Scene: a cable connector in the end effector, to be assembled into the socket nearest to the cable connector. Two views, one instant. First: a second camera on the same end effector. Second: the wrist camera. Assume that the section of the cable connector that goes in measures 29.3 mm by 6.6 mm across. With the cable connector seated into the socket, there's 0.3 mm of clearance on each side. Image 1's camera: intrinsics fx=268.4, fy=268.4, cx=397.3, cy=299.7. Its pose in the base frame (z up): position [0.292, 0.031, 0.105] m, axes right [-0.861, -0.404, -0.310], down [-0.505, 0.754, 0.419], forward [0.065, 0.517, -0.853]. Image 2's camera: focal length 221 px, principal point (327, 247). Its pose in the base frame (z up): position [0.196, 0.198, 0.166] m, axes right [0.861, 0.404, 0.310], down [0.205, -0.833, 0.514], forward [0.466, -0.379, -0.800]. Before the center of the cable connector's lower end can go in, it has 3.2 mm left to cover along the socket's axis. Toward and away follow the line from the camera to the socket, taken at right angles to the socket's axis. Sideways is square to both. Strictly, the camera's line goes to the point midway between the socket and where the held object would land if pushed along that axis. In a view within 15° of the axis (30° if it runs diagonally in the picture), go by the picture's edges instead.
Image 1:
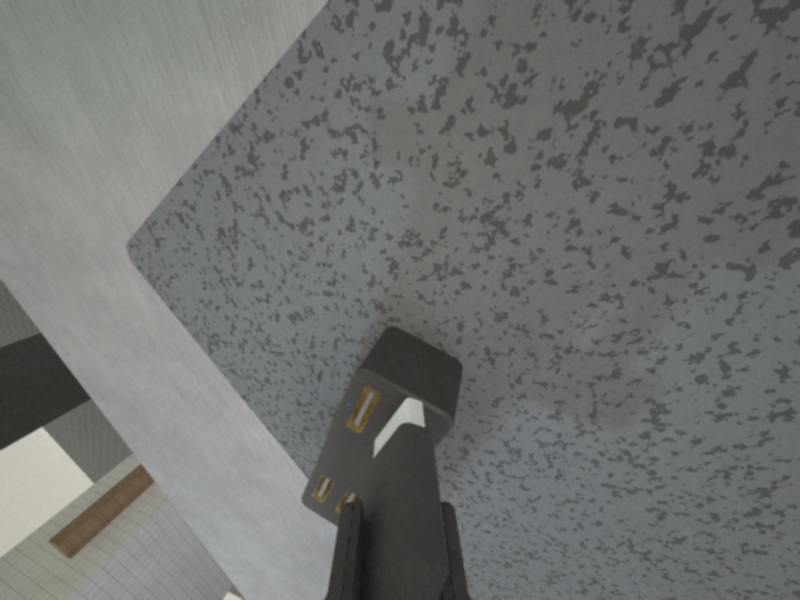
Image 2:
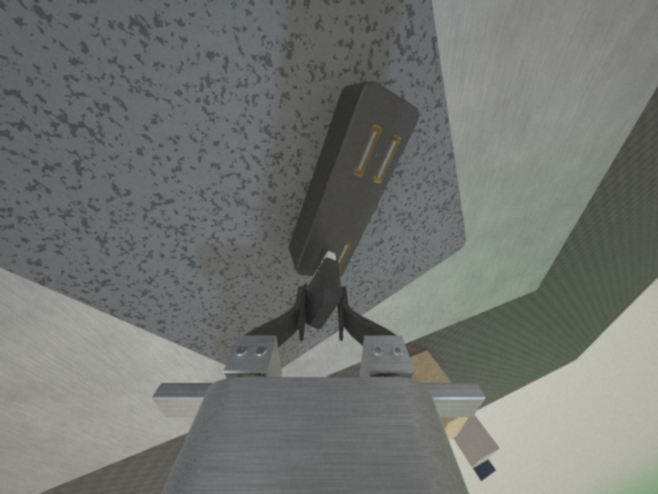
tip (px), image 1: (397, 422)
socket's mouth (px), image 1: (362, 411)
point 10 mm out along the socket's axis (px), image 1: (351, 431)
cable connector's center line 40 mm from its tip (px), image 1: (397, 563)
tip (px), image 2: (323, 267)
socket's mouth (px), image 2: (341, 257)
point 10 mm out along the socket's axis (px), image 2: (346, 265)
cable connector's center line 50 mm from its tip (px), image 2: (321, 317)
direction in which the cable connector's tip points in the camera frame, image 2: [0.00, -0.49, 0.87]
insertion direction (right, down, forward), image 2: [-0.31, -0.51, 0.80]
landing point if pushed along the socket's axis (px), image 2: (322, 264)
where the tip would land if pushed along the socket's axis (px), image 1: (399, 416)
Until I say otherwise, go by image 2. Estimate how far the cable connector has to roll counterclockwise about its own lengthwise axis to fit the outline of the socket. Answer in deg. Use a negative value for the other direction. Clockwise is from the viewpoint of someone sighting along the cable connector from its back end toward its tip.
5
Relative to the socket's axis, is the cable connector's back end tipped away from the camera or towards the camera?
towards
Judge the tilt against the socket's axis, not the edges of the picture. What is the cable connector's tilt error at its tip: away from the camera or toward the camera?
The tip is off by 11° away from the camera.
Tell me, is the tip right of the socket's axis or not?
no
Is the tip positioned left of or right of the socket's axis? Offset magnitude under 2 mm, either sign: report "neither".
left
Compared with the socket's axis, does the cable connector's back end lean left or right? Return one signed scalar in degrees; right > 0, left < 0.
-15
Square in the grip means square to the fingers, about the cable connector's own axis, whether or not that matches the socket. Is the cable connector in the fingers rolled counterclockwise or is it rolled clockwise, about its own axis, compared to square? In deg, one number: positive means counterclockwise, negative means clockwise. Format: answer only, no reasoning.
-27
